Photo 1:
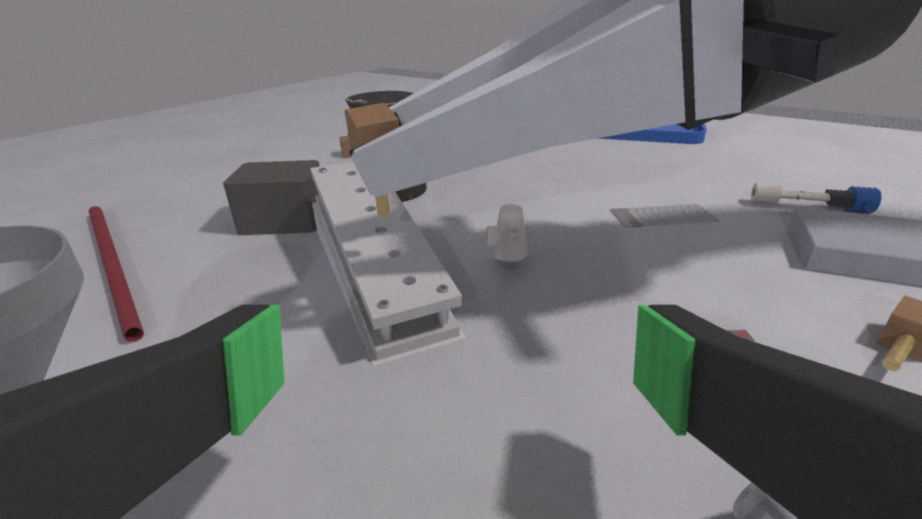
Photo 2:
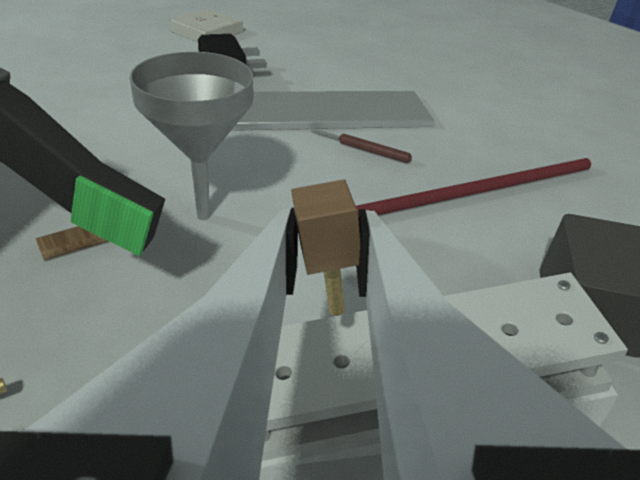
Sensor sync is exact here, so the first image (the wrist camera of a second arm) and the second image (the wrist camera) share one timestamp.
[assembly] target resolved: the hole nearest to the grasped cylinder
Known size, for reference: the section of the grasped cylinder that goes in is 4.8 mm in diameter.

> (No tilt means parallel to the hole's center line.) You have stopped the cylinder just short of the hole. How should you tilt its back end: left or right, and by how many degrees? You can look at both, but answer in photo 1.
Right, 3°
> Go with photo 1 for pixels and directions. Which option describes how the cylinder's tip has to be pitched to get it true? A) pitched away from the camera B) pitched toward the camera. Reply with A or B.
B
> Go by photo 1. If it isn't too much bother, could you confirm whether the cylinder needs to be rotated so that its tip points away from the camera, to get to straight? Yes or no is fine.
No
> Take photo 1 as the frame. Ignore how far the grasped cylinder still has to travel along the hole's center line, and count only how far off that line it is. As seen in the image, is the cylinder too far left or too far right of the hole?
Too far left
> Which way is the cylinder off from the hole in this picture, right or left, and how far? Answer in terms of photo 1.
Left, 3.2 mm
